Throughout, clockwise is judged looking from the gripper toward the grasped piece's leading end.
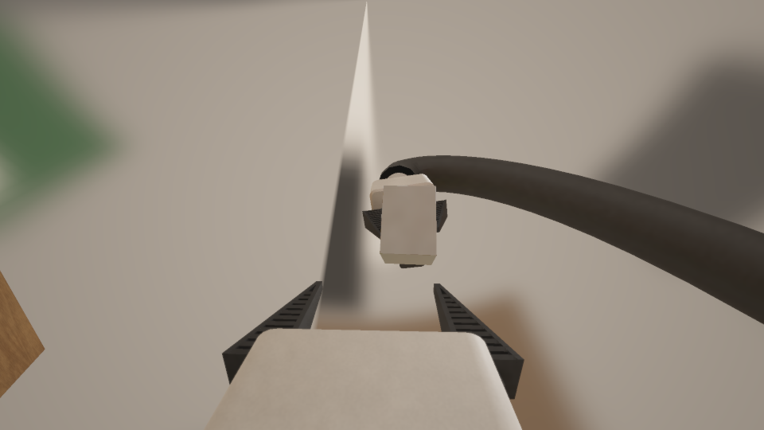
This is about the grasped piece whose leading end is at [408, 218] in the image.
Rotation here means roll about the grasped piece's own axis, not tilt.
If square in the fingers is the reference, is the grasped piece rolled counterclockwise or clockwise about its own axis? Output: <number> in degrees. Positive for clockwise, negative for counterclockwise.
-9
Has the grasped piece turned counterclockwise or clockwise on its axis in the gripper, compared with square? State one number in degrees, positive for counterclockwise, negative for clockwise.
9
